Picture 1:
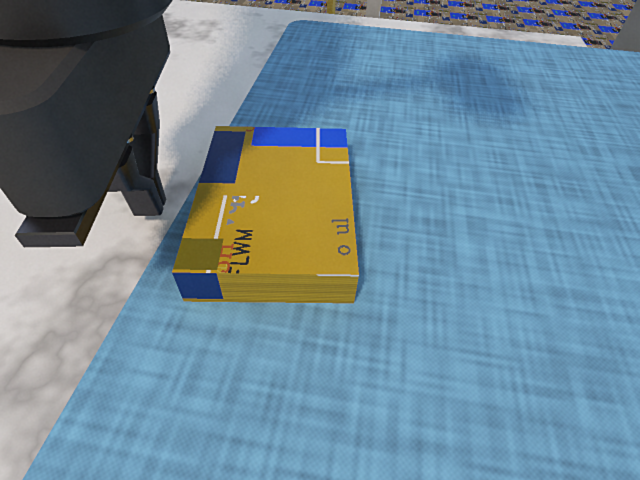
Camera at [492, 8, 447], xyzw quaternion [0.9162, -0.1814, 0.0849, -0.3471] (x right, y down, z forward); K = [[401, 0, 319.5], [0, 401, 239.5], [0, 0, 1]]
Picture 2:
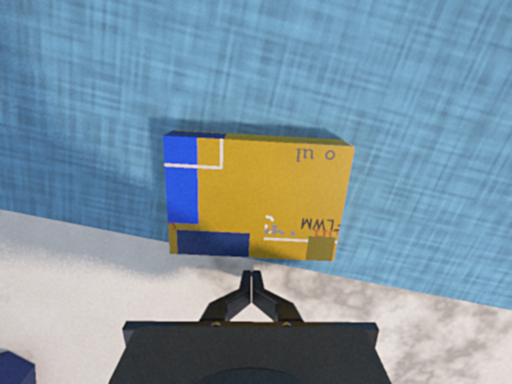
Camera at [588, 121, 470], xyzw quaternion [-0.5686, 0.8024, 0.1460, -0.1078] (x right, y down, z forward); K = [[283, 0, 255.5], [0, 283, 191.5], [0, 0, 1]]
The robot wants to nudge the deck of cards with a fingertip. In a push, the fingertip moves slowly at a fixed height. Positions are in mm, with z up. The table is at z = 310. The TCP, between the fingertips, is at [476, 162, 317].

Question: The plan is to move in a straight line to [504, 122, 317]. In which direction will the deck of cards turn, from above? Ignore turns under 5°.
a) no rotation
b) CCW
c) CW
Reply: b
